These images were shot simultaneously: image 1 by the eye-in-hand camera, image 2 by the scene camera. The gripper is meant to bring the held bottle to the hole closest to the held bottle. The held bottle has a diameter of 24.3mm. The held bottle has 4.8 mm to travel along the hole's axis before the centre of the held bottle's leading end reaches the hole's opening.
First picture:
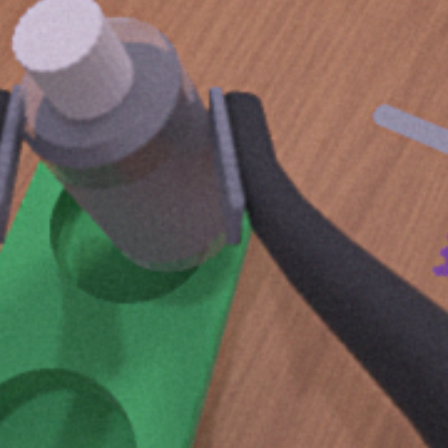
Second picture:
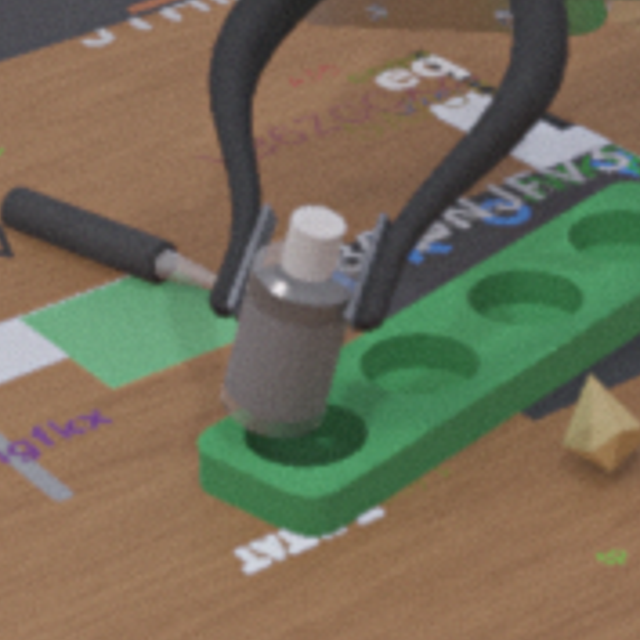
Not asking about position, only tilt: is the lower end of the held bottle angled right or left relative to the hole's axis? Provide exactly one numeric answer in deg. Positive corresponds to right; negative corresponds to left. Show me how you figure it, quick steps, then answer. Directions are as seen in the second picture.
Lower end at x=270, y=410
50 mm back along its center line: x=315, y=236
If it were straight, that would be at x=263, y=221
The difference has a component of 51.3 px right
At about 4.48 px/mm, that's 51.3 / 4.48 = 11.5 mm
Its top leans asin(11.5 / 50) = 13° that way, so its lower end points left
So: -13

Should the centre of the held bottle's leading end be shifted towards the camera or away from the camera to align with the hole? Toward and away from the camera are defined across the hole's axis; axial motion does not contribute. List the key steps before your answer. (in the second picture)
The second picture: lower end at x=270, y=410, hole at x=305, y=434
The first picture: lower end at x=178, y=208, hole at x=130, y=224
Let g be the gap along the axis, d the offset away from the second picture's camera, and s the offset to the right in the second picture
s ≈ -8.1 mm
In the second picture it looks 5.7 mm out along the axis: 0.85 g + 0.53 d = 5.7
In the first picture it looks 1.0 mm out along the axis: 0.43 g - 0.88 d - 0.22 s = 1.0
Solving: g = 4.7 mm, d = 3.2 mm
So: towards

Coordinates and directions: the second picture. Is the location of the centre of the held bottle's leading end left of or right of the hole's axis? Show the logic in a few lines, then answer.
Lower end at x=270, y=410, hole at x=305, y=434
Gap along the axis ≈ 4.8 mm
Pushed straight in, it lands at x=271, y=427
Its miss has a component of 34.6 px left
Scale that way ≈ 4.29 px/mm
Offset = 34.6 / 4.29 = 8.1 mm
So: left
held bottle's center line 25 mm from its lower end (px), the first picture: x=131, y=140
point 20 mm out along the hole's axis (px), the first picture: x=120, y=171
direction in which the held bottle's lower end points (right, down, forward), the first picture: [0.31, 0.53, 0.79]
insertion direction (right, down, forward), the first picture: [0.06, 0.56, 0.83]
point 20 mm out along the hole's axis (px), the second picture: x=303, y=360
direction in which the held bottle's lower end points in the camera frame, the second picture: [-0.15, 0.79, 0.59]
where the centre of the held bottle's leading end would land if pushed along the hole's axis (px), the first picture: x=179, y=220
